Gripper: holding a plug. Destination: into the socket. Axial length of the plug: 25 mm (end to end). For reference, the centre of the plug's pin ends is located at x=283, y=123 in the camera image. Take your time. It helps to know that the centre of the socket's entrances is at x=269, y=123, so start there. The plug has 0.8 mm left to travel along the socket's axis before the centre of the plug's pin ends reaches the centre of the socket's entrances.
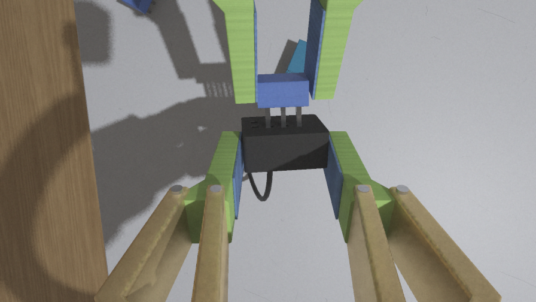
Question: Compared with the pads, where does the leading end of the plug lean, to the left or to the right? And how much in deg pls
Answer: Right, 2°
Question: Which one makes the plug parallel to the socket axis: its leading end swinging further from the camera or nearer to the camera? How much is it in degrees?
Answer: Nearer, 4°
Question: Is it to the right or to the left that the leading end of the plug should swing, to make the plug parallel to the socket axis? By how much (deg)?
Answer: Left, 2°
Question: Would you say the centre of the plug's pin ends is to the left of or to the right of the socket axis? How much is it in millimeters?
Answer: Right, 7.4 mm
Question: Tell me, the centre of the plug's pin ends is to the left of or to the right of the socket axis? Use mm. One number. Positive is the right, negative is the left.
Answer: 7.4
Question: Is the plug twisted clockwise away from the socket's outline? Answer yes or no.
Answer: Yes
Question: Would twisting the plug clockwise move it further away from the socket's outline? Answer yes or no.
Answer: Yes
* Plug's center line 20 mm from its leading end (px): x=282, y=86
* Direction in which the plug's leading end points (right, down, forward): [0.05, 0.89, 0.45]
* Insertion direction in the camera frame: [0.02, 0.92, 0.39]
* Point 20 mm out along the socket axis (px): x=269, y=86
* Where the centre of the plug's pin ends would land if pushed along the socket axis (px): x=283, y=125
